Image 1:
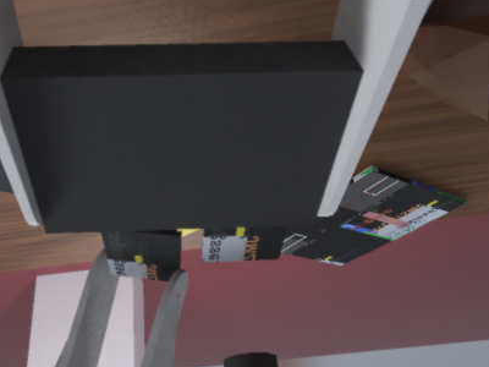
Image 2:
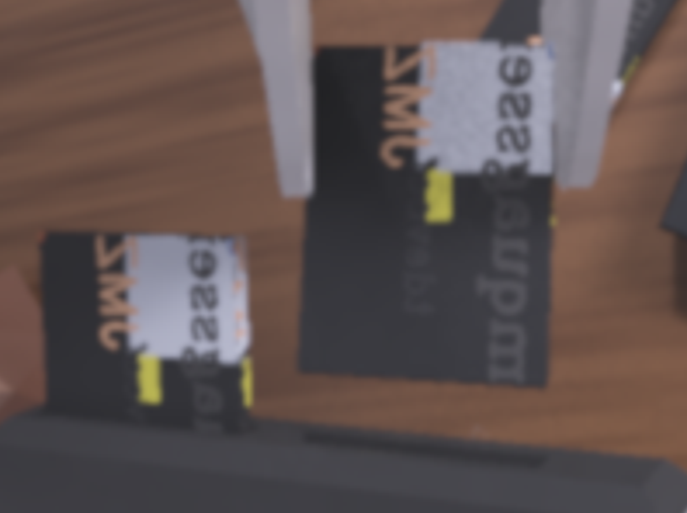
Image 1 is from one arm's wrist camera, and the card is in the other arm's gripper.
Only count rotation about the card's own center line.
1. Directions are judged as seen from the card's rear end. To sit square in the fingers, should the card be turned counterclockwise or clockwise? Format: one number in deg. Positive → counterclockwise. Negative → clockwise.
16.1
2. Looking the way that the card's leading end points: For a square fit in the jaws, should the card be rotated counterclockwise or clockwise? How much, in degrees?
16.1° counterclockwise
